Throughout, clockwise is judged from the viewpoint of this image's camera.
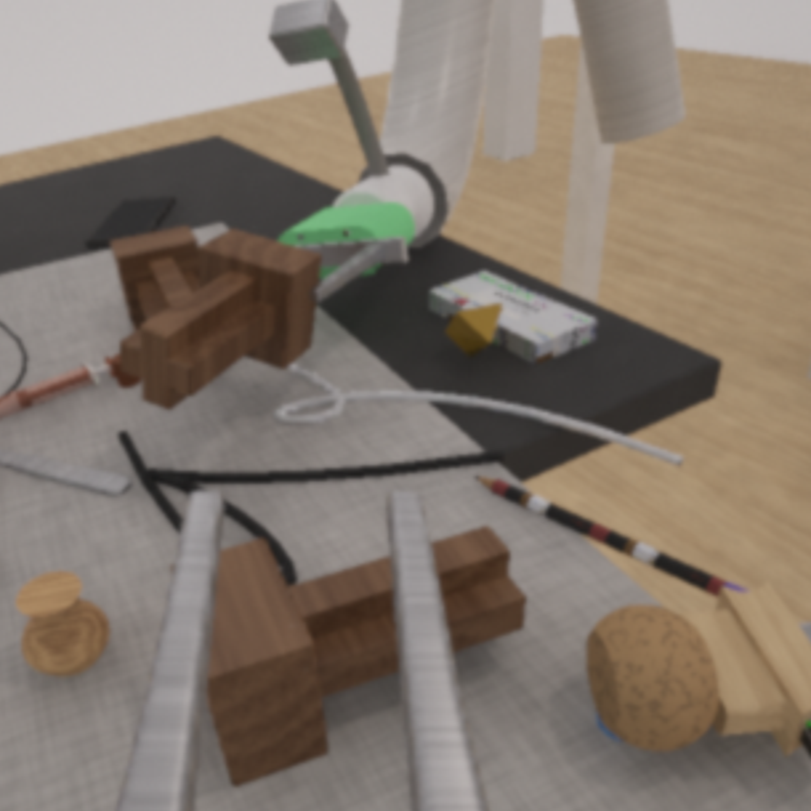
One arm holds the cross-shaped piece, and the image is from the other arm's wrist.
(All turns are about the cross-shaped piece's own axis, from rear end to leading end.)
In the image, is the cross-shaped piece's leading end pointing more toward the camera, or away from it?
toward
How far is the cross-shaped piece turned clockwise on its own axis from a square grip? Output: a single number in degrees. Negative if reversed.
18.5
